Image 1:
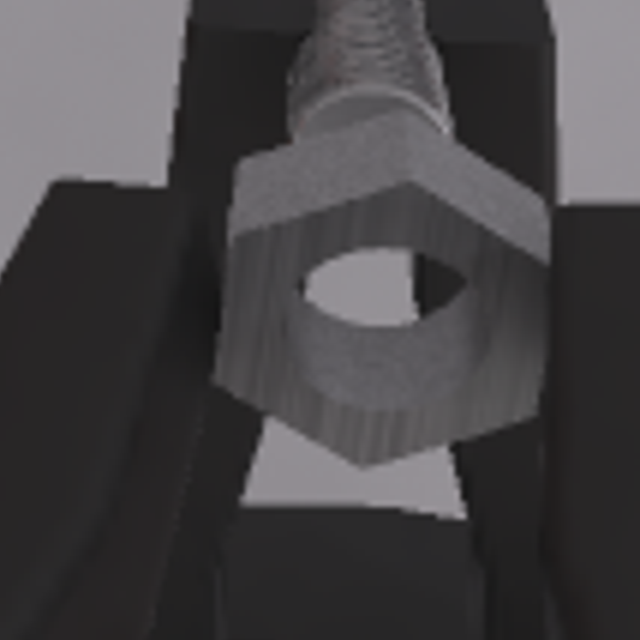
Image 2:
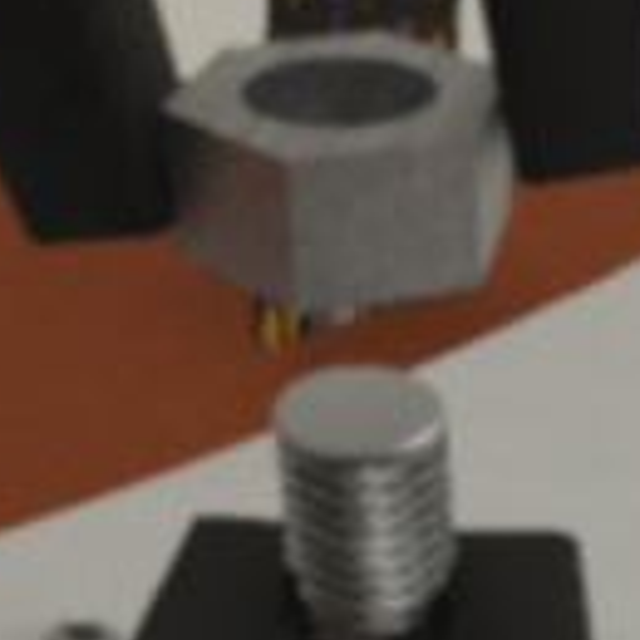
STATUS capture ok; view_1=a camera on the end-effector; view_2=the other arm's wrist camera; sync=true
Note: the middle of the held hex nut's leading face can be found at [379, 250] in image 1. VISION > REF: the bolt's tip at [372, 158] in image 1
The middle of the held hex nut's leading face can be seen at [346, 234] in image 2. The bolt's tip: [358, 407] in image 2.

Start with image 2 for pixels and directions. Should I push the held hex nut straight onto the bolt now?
Yes. It's lined up and straight, so guide it straight on.
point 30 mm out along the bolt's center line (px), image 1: [396, 447]
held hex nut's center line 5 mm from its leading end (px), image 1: [383, 297]
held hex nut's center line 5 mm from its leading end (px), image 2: [342, 151]
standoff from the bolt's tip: 11 mm
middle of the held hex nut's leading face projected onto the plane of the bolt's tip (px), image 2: [358, 406]
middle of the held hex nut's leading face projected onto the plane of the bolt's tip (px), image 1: [372, 157]
